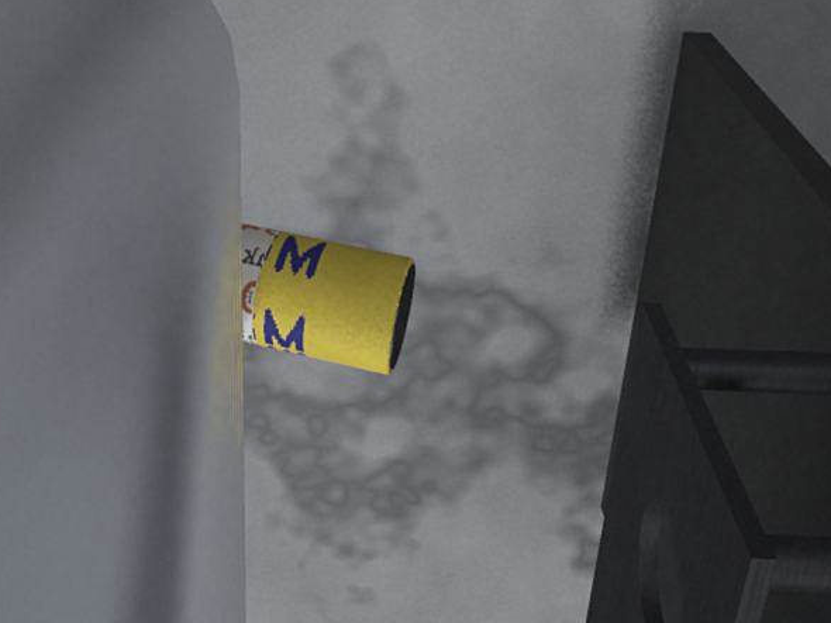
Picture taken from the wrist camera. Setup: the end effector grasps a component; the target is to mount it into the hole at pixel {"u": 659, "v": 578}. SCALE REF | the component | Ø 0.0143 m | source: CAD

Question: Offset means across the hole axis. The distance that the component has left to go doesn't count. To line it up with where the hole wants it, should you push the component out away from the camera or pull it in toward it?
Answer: Pull in
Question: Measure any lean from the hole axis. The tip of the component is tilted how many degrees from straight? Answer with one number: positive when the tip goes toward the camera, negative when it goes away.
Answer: +8°
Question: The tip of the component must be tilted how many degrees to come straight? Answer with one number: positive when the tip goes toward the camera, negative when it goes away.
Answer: -8°
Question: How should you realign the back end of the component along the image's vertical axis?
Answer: Tilt it down
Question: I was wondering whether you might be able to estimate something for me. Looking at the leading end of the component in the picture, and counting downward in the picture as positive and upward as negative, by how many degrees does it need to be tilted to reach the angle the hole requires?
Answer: -11°
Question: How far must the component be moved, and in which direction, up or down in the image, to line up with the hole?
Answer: 28.3 mm down
